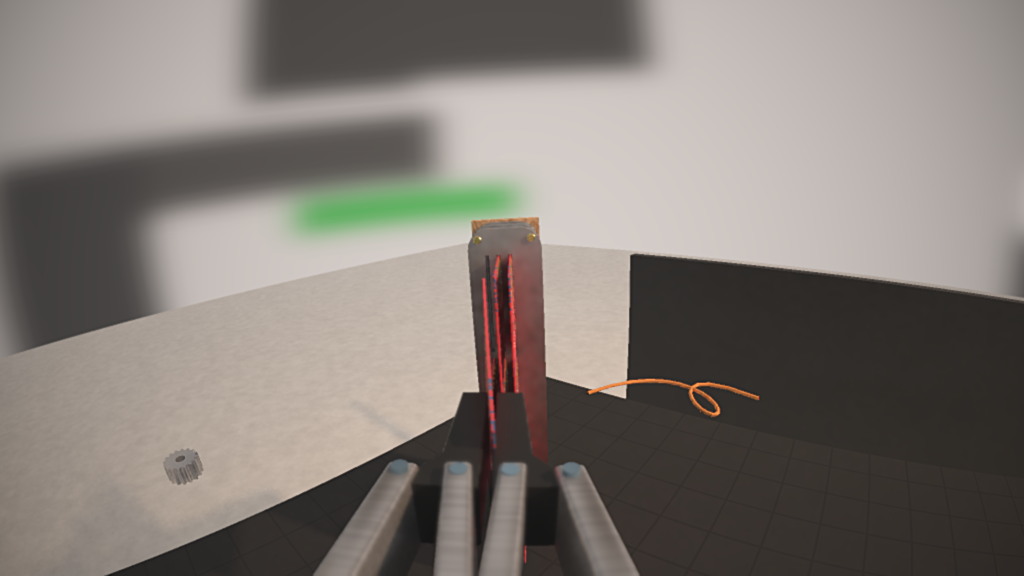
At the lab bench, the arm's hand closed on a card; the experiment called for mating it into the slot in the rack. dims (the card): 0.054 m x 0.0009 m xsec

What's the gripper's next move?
Tilt the card's rear end 8 degrees to the left and 14 degrees toward the viewer, pivoting on its leading end. Turn it 3 degrees anticlockwise, as seen from its rear end. Then guide it straight in.
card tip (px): [485, 330]
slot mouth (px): [490, 305]
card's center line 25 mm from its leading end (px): [487, 365]
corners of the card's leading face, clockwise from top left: [482, 281], [484, 281], [487, 373], [485, 373]
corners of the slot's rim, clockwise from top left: [485, 256], [489, 255], [495, 351], [491, 351]
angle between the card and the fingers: 15 degrees
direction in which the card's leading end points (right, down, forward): [-0.09, -0.48, 0.87]
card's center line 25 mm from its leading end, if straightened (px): [481, 351]
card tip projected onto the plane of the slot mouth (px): [489, 305]
